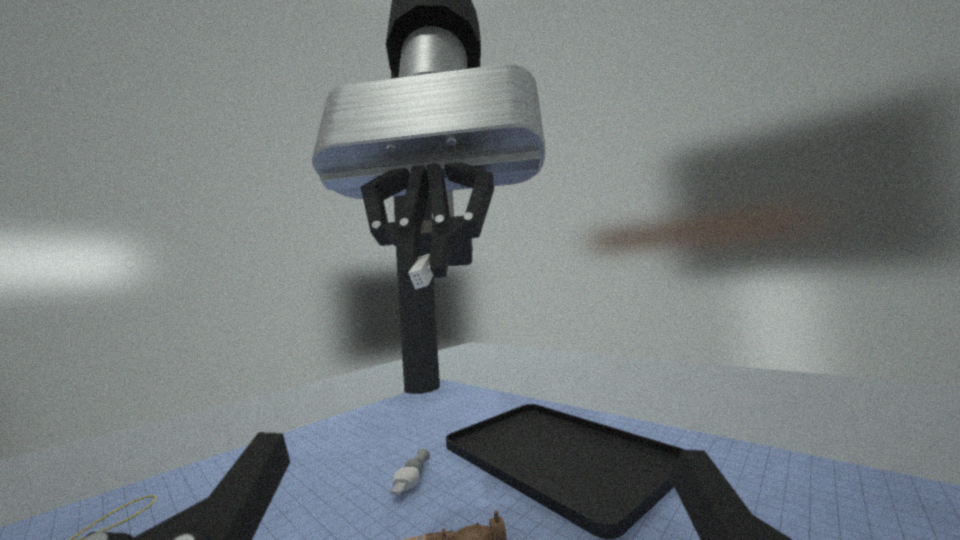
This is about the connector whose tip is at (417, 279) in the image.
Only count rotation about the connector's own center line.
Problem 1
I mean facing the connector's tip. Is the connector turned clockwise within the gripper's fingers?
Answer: No
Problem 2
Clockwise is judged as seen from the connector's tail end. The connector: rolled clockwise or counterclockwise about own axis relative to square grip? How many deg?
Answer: 12° clockwise
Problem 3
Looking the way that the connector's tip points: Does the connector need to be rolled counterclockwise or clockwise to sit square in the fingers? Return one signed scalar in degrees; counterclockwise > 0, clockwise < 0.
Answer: 12
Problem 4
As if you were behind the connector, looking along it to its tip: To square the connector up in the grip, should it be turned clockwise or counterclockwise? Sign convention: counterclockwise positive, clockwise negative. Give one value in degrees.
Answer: 12
